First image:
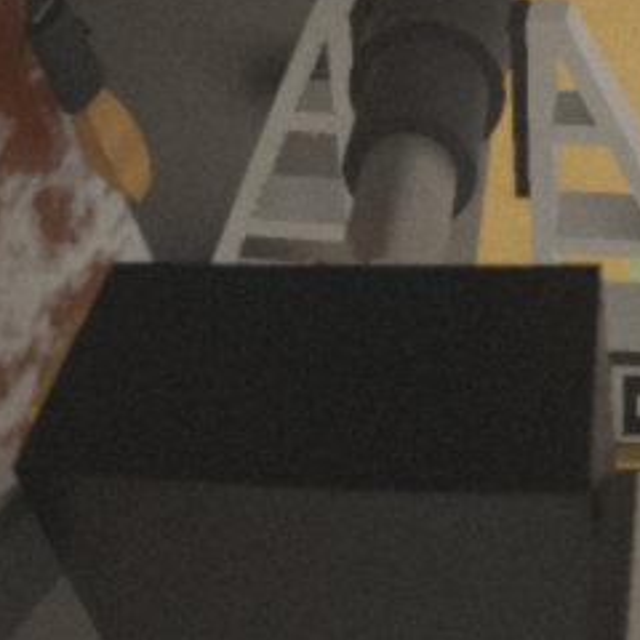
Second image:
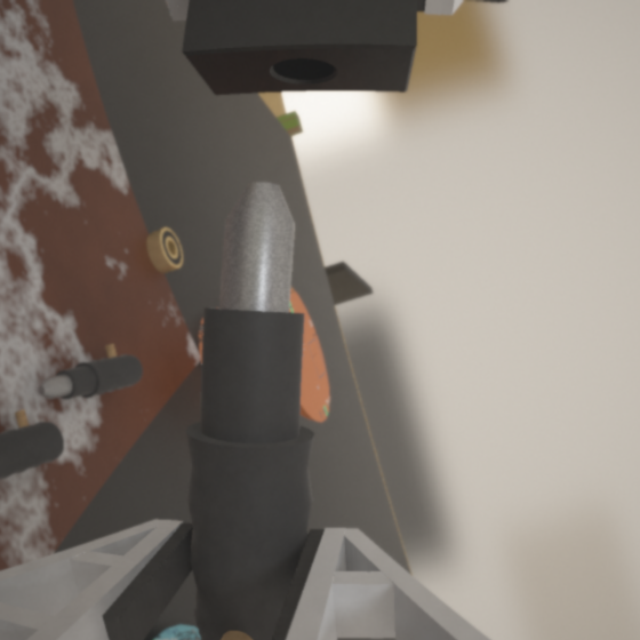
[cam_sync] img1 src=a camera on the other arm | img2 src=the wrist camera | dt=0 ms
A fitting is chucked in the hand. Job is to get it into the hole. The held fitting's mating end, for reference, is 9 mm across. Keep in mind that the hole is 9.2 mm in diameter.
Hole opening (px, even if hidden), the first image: (371, 362)
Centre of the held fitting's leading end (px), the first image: (387, 277)
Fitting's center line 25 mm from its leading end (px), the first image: (419, 125)
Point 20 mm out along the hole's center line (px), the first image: (415, 190)
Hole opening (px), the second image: (303, 72)
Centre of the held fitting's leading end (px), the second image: (263, 185)
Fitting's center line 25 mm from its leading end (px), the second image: (251, 379)
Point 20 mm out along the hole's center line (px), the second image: (298, 200)
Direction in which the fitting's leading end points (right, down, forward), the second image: [0.06, -1.00, -0.03]
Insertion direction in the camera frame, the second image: [0.01, -1.00, -0.06]
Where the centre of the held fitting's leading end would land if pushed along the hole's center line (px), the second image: (271, 49)
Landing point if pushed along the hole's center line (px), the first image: (345, 447)

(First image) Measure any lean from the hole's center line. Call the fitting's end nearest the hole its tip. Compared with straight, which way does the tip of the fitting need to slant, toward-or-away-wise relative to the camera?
Away from the camera

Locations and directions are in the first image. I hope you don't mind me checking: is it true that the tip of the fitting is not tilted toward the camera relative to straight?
No

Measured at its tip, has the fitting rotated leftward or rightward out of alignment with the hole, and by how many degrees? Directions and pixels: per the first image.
Rightward, 2°

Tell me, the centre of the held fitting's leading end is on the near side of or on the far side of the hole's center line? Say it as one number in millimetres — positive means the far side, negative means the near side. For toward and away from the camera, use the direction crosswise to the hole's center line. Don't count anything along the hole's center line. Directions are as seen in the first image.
+9

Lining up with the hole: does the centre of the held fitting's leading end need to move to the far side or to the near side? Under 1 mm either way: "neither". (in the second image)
Far side

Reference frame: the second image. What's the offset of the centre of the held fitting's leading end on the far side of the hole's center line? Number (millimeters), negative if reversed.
-8
